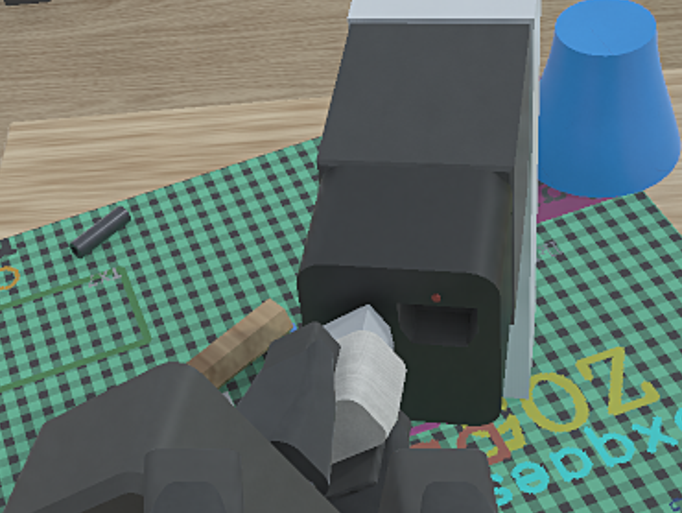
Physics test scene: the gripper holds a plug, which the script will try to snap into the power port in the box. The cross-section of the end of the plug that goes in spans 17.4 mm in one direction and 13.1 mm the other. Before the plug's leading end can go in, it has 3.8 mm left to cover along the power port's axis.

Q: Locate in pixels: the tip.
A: (355, 336)
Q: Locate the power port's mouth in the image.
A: (437, 325)
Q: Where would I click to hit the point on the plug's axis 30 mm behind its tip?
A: (334, 429)
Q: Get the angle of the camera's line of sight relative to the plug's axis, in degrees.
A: 43°
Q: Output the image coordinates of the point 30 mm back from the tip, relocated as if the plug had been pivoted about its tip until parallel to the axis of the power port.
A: (335, 441)
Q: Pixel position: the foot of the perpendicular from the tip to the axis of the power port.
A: (436, 338)
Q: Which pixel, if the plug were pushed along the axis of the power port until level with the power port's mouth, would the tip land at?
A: (358, 324)
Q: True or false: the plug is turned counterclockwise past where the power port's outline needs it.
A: True
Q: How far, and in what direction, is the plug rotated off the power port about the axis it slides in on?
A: 34 degrees counterclockwise
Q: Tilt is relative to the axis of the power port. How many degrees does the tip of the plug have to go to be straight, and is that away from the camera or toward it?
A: 7°, toward the camera
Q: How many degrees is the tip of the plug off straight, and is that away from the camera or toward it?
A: 7°, away from the camera
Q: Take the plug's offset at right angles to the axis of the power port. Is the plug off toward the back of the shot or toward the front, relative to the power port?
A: Toward the back
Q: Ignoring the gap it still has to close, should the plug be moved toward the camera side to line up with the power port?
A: Yes
